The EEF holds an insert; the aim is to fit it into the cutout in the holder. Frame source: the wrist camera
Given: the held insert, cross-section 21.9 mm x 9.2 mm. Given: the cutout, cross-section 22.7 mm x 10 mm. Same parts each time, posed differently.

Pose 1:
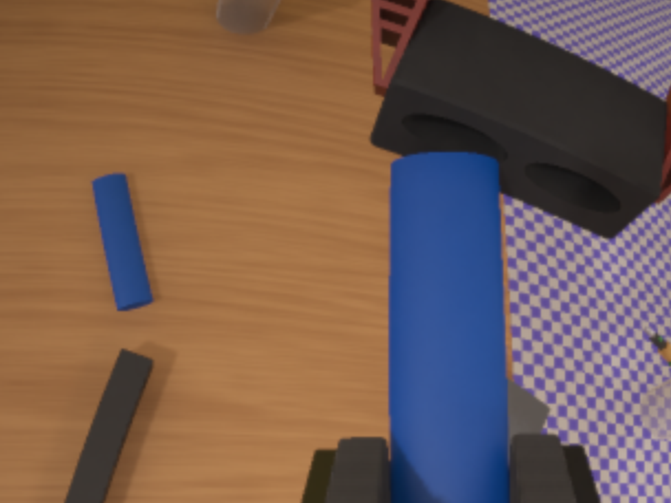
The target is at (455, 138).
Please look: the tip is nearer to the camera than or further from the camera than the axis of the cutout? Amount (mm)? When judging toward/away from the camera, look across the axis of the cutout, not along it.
4.9 mm further

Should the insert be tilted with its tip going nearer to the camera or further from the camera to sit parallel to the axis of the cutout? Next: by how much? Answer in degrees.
7° further

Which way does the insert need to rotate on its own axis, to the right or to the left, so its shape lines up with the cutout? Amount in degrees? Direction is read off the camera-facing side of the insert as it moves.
17° right
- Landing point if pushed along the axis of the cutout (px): (448, 152)

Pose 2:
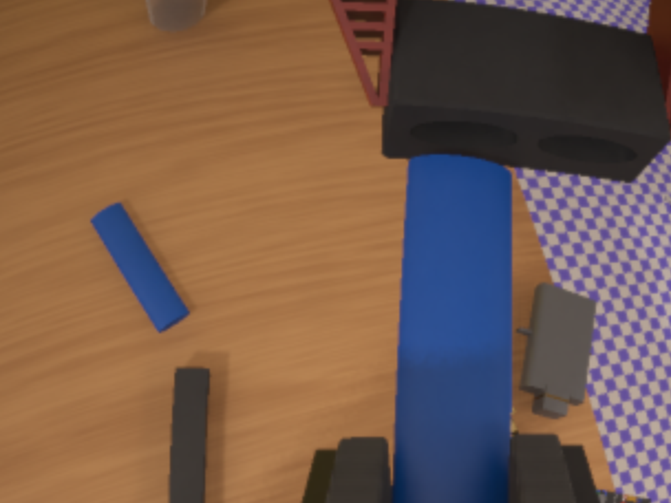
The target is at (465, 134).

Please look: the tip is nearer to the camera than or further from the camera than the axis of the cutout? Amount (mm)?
4.3 mm further

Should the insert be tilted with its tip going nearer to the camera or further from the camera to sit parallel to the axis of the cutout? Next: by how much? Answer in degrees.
2° nearer

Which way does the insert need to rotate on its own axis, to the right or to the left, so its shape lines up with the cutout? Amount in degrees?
2° left
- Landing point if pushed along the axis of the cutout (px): (460, 146)

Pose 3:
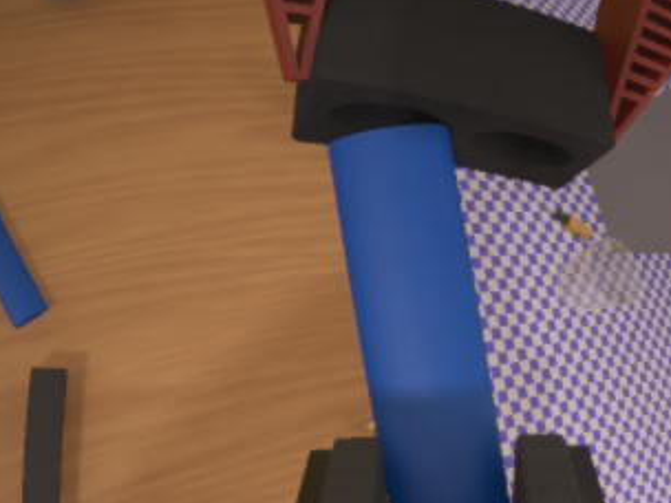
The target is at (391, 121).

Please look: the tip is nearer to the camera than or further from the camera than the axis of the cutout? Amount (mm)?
1.8 mm further

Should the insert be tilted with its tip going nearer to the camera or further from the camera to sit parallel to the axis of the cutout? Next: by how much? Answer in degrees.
14° further

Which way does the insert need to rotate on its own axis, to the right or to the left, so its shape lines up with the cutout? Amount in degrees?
18° right
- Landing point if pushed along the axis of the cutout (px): (388, 126)

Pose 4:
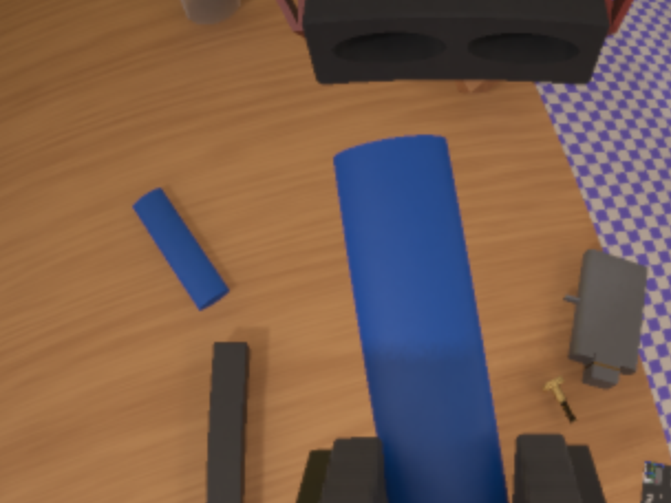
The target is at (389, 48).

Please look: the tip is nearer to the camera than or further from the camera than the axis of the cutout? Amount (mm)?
4.4 mm further

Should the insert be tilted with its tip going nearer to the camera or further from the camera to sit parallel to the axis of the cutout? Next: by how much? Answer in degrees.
7° further

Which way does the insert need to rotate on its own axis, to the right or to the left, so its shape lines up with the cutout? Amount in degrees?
1° right
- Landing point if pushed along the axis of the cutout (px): (392, 61)

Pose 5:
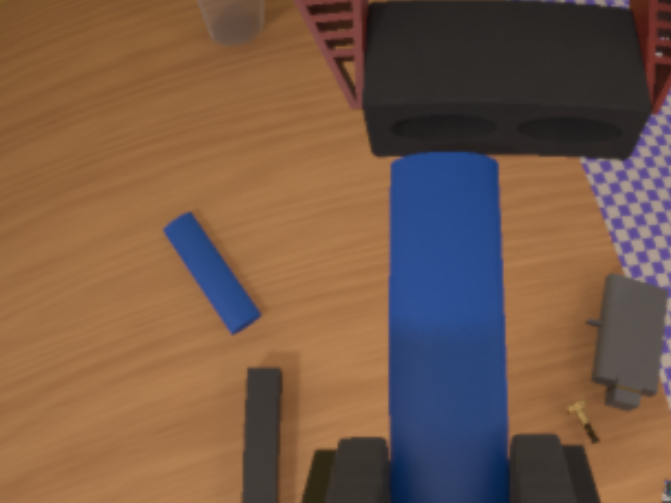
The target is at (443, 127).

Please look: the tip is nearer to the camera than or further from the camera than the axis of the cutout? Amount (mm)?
0.0 mm

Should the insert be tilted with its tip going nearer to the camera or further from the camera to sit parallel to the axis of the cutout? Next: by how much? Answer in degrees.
0°

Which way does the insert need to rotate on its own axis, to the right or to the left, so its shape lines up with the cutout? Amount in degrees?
0°
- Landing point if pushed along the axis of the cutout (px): (443, 127)

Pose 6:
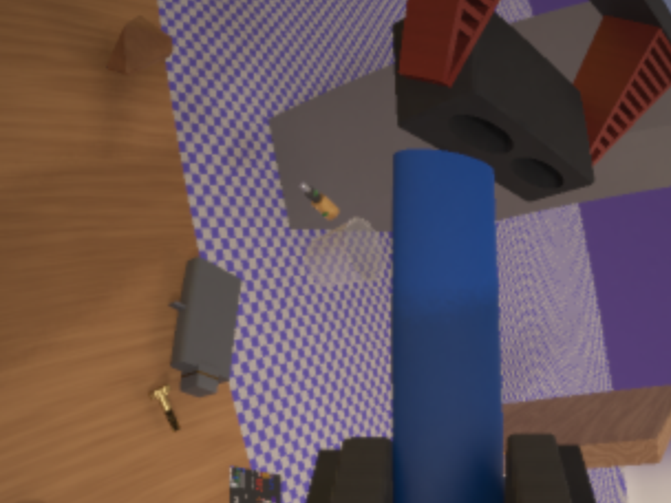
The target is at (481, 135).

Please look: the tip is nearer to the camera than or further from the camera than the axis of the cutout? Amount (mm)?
12.1 mm nearer

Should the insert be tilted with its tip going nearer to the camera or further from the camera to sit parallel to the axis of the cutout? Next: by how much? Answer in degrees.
4° nearer

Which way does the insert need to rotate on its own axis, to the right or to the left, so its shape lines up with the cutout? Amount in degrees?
31° right
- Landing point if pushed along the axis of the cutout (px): (440, 111)
